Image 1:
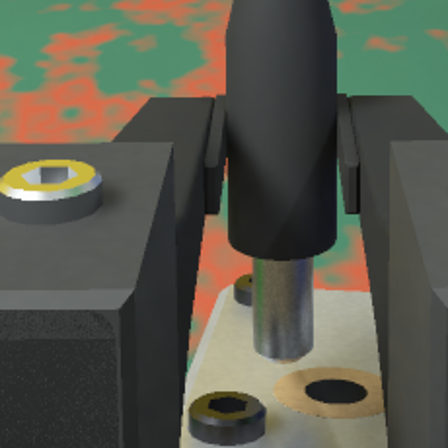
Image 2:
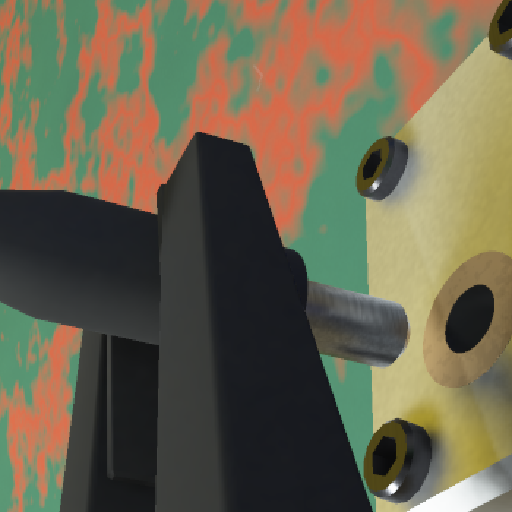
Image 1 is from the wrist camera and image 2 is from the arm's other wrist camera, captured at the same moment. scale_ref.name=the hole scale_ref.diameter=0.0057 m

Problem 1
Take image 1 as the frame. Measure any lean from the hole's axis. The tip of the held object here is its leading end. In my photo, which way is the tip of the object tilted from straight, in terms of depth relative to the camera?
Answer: Away from the camera
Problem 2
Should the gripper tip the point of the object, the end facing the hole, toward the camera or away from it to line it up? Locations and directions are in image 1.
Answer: Toward the camera
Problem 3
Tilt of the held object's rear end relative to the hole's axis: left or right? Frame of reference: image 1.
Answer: left
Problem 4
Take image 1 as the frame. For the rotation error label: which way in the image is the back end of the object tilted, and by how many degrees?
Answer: Left, 2°
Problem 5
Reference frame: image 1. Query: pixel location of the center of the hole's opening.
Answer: (336, 391)
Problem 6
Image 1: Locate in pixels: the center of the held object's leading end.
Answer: (283, 352)
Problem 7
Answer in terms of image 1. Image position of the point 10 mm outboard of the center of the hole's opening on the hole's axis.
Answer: (339, 282)
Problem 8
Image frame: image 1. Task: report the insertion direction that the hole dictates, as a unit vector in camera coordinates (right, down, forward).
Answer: [-0.03, 1.00, 0.03]
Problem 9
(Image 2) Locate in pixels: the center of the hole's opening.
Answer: (469, 318)
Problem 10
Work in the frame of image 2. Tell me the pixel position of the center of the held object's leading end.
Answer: (395, 336)
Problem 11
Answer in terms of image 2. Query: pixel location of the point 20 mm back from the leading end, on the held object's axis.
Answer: (170, 283)
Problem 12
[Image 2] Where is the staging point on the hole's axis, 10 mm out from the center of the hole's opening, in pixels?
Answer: (359, 275)
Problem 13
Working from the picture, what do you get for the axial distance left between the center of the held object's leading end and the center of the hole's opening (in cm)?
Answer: 0.33
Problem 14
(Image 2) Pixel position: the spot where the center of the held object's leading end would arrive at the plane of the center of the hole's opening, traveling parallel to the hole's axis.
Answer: (429, 349)
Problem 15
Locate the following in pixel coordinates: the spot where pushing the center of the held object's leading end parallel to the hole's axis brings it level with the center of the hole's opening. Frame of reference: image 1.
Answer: (282, 389)
